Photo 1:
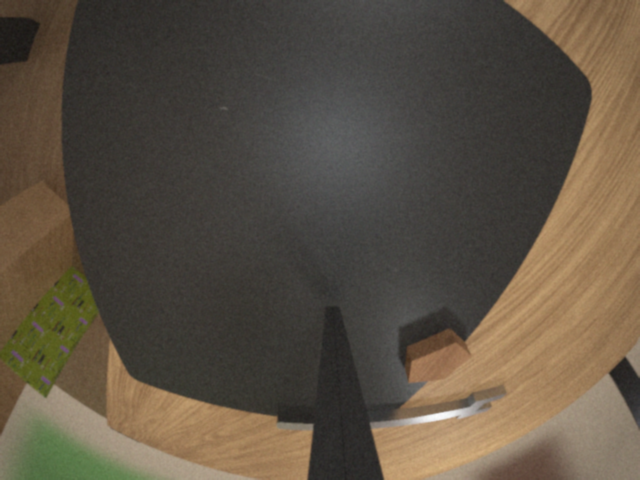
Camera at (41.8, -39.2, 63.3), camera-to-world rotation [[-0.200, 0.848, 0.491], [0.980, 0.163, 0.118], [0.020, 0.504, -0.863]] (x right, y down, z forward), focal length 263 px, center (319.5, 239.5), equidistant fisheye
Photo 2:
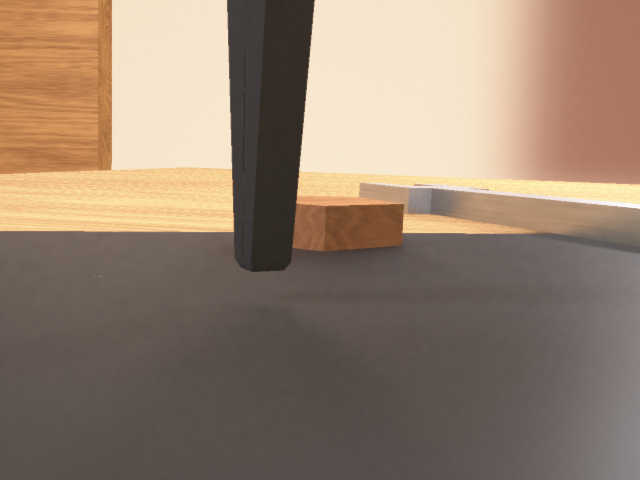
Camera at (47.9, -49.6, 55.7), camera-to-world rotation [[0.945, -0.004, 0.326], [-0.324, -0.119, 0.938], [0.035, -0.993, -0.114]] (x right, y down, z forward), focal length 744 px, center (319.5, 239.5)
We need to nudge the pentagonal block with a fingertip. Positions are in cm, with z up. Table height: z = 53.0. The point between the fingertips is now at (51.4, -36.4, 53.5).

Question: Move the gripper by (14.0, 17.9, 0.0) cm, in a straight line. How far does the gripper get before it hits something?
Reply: About 7.9 cm

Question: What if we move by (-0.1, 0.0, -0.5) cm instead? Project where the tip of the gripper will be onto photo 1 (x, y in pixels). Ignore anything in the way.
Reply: (331, 302)

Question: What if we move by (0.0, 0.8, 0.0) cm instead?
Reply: (346, 311)
